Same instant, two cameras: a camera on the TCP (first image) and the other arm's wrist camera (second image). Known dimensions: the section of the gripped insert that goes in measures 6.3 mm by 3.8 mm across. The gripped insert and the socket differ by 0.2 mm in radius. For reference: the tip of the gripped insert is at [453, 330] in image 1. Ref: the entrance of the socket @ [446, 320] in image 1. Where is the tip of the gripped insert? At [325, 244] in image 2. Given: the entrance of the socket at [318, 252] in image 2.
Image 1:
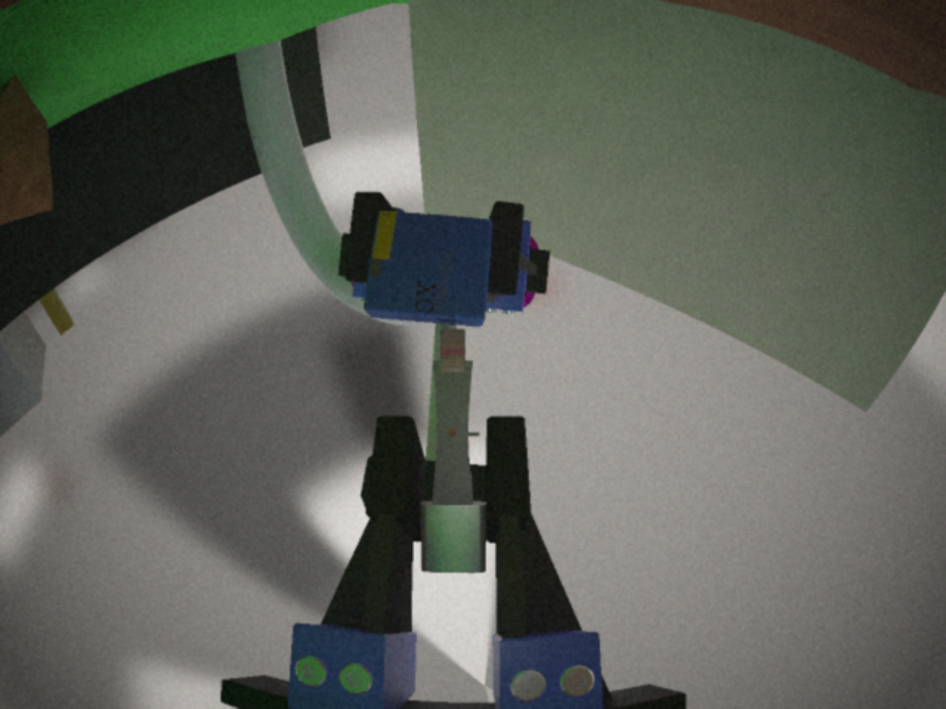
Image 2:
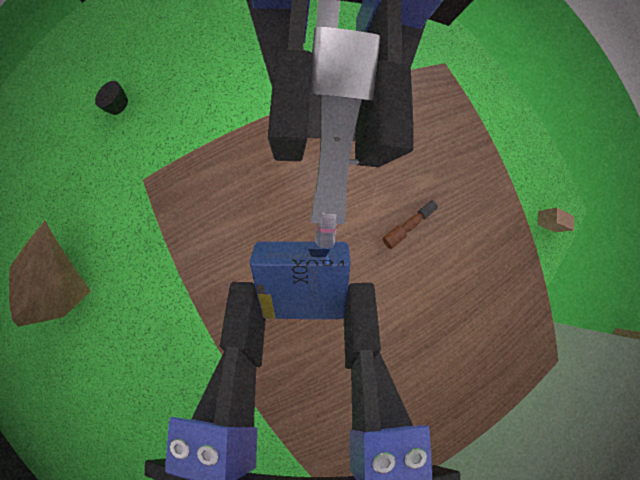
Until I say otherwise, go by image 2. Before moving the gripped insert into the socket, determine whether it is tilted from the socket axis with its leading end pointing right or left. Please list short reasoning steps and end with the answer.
Leading end at [325, 244]
50 mm back along its center line: [343, 71]
If it were straight, that would be at [327, 70]
The difference has a component of 17.2 px right
At about 4.23 px/mm, that's 17.2 / 4.23 = 4.1 mm
Its tail end leans asin(4.1 / 50) = 5° that way, so its leading end points left
Final answer: left

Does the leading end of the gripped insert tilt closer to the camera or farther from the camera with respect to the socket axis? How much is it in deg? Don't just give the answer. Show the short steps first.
If it were straight, the gripped insert would be seen about 52° from end-on
It's seen about 59° from end-on
Its tail end leans 59 - 52 = 7° farther from the camera, so its leading end points closer to the camera
Final answer: closer, 7°

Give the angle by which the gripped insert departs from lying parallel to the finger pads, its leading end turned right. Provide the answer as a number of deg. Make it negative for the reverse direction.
0
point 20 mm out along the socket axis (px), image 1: [439, 397]
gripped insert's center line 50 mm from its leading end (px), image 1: [453, 528]
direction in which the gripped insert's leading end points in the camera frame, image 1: [-0.01, -0.97, 0.23]
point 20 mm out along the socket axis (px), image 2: [318, 195]
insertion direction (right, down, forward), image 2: [0.00, 0.79, 0.61]
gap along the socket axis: 2.6 mm
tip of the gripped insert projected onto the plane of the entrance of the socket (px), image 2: [325, 251]
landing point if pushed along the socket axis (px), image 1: [454, 320]

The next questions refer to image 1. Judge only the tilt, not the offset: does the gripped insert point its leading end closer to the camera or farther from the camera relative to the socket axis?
farther

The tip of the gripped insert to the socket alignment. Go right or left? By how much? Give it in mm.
left, 1.9 mm

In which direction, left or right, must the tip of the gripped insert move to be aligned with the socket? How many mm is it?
left, 1.9 mm
